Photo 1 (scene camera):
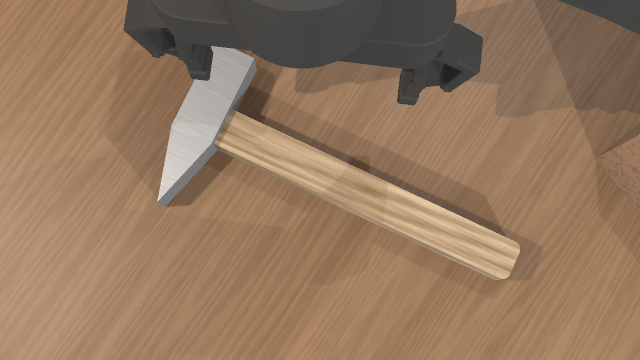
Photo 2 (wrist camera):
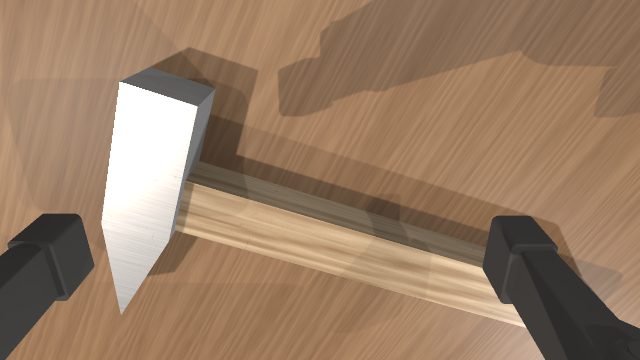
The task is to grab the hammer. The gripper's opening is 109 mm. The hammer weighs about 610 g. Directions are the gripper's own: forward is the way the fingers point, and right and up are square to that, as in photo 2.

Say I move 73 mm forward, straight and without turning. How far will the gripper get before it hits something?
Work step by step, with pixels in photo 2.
Path of the gripper's tip: [286, 242] to [300, 147]
Height above the table: 82 mm to 9 mm
After 55 mm, a finger hits the hammer at [150, 143].
Answer: About 55 mm

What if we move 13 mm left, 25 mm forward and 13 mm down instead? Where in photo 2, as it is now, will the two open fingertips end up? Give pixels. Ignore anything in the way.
[94, 232] and [414, 234]

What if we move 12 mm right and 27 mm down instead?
[149, 315] and [512, 318]

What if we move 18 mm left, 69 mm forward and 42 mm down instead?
[146, 233] and [381, 235]

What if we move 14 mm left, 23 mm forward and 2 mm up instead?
[79, 195] and [418, 196]

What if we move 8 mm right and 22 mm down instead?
[133, 304] and [500, 307]

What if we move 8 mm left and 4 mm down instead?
[64, 252] and [455, 255]
